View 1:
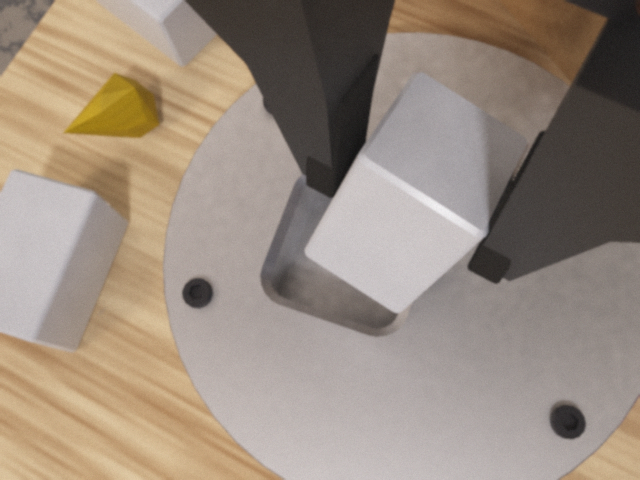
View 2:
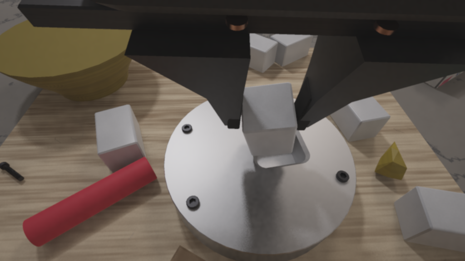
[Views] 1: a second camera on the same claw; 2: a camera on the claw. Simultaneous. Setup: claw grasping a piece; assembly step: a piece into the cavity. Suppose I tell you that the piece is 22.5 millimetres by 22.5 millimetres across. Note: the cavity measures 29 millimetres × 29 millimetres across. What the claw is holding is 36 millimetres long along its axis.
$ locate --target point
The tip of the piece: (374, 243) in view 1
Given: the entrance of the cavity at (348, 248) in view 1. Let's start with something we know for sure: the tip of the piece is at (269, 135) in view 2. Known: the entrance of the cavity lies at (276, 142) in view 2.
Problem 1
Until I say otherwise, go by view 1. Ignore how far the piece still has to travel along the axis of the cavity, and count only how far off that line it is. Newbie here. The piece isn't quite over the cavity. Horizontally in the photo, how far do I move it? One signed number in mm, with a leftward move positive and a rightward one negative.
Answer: +5.5 mm
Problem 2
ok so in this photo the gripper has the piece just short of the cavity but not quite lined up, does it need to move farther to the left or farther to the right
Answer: farther to the left
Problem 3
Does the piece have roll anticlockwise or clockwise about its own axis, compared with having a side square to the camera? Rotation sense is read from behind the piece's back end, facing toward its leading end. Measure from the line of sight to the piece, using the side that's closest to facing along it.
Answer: Anticlockwise
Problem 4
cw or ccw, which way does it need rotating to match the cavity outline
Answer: ccw
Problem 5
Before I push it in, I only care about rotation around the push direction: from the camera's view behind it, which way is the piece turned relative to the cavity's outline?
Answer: Clockwise
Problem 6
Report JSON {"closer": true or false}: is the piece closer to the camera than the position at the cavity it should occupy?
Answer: {"closer": true}
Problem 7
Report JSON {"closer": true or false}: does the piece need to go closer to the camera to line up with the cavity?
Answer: {"closer": false}
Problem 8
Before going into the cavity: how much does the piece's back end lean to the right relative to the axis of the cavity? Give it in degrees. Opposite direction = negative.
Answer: 18
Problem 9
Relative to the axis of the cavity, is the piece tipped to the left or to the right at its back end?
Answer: Right
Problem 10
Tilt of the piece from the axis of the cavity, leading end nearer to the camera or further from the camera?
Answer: Nearer
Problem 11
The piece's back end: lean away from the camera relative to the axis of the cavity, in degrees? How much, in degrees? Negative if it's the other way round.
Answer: 10
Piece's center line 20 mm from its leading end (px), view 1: (411, 196)
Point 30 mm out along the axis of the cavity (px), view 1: (344, 201)
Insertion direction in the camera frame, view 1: [0.07, 0.28, 0.96]
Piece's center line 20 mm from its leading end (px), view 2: (268, 121)
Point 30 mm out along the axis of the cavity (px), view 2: (286, 106)
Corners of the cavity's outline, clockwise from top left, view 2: (247, 127), (291, 121), (309, 159), (259, 167)
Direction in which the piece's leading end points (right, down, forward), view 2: [0.18, 0.37, 0.91]
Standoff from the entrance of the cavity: 8.5 mm
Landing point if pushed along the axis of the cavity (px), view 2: (268, 144)
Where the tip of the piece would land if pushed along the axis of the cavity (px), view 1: (374, 254)
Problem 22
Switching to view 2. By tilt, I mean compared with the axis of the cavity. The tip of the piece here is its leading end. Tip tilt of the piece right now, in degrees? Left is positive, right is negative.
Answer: -6°
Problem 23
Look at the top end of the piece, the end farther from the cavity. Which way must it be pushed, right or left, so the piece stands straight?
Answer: Right
